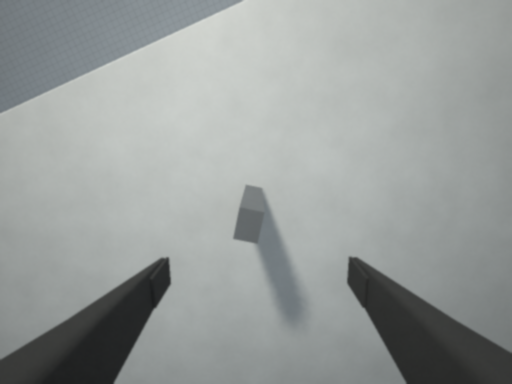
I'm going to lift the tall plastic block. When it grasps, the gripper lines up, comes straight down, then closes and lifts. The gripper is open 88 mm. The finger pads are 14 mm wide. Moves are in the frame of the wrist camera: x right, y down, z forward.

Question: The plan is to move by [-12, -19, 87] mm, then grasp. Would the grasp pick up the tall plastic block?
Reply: Yes.
